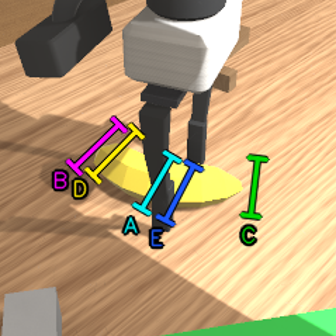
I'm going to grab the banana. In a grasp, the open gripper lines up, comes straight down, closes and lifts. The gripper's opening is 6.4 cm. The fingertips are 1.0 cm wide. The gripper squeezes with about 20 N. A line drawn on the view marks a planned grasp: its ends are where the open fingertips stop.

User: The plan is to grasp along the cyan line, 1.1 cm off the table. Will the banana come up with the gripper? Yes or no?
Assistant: Yes
